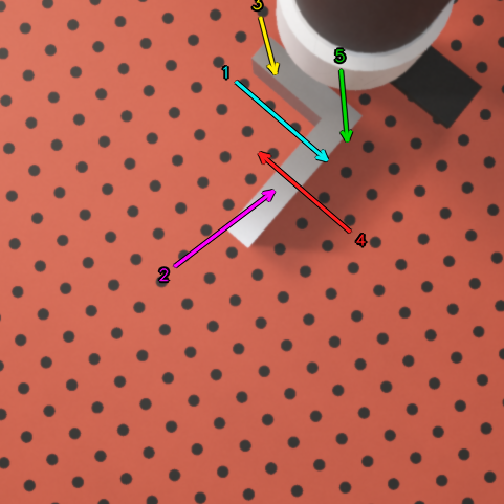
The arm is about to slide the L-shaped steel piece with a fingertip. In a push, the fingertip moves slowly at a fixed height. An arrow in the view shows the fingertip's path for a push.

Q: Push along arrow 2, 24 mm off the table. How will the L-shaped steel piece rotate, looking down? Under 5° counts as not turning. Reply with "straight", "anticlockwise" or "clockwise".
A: anticlockwise

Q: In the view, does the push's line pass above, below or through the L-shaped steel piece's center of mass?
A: Below it

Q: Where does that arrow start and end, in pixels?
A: From (175, 265) to (272, 191)
